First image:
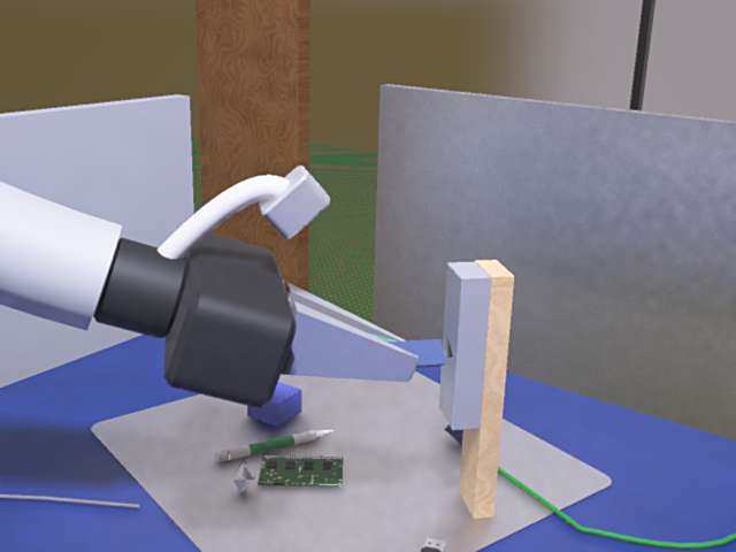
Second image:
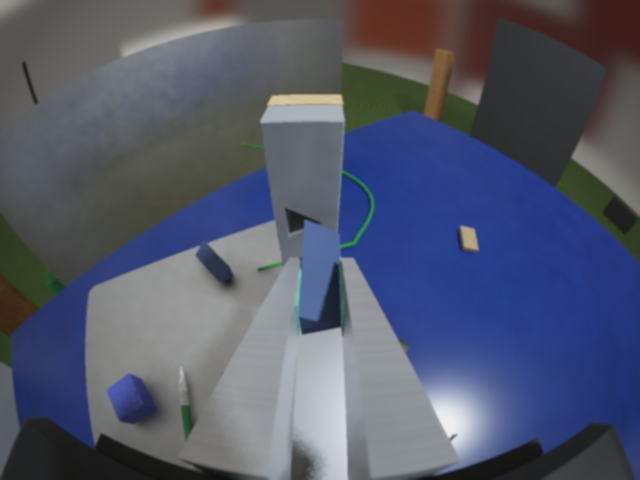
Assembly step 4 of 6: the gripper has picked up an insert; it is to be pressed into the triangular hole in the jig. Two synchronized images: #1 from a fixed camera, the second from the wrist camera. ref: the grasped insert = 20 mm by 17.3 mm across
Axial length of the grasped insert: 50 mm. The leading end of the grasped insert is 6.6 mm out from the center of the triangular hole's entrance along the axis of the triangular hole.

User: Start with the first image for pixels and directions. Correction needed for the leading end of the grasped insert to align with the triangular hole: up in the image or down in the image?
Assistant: up
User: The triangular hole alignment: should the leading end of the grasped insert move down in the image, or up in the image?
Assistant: up
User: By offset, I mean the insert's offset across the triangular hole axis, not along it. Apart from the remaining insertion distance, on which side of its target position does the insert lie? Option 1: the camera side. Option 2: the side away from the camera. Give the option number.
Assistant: 1
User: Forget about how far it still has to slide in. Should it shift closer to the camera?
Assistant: No
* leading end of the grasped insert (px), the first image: [442, 356]
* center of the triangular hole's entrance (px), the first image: [447, 348]
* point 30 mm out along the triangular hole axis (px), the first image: [404, 351]
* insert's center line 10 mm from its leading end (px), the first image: [427, 357]
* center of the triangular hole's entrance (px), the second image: [298, 223]
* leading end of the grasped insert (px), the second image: [316, 233]
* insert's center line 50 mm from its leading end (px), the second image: [314, 326]
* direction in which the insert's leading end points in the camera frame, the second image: [0.01, -0.75, 0.66]
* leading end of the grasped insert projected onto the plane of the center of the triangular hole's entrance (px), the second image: [317, 224]
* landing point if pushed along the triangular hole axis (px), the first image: [451, 355]
